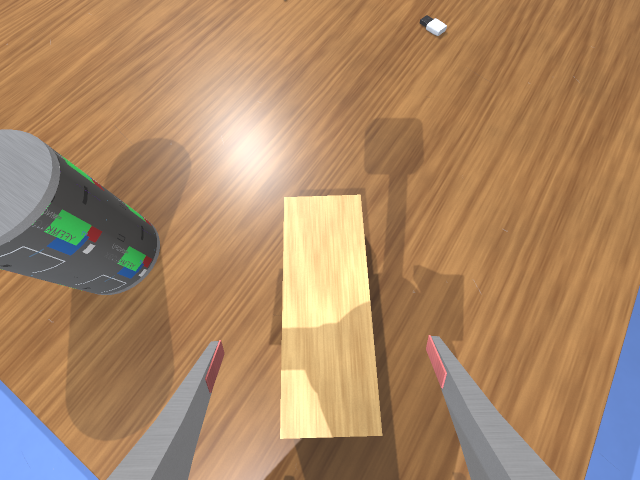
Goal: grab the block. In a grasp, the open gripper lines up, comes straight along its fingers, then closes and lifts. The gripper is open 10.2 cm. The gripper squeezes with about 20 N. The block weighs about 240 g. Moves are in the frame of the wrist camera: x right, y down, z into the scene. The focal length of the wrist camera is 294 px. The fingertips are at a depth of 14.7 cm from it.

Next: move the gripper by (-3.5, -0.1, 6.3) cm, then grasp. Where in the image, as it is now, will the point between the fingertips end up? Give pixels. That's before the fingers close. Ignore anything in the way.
(273, 311)

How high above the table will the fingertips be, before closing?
2.7 cm

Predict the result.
A finger hits the block on the way in.

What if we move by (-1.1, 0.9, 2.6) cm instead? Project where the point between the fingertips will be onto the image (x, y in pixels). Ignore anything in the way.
(305, 344)

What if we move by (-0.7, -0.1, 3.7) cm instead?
(312, 321)
